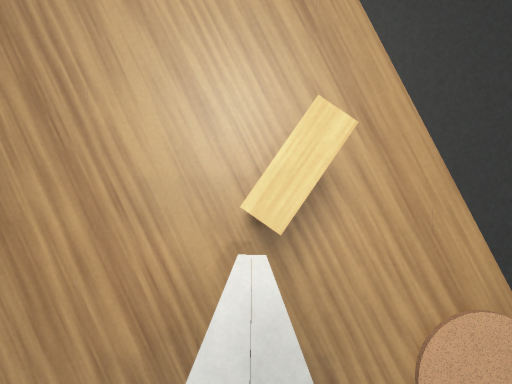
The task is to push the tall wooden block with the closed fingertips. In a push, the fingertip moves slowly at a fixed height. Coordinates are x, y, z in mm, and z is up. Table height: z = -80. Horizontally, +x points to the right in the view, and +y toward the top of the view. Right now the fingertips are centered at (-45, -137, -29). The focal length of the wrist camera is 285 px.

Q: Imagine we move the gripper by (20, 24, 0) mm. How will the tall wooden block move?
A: It slides, and turns counterclockwise by about 15° (seen from above).

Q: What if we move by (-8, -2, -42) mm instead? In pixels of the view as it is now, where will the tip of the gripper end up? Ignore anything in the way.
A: (239, 254)

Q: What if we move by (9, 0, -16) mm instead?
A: (268, 259)

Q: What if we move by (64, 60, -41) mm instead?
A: (352, 156)

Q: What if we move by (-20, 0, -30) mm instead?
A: (218, 255)

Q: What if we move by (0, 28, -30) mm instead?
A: (252, 206)
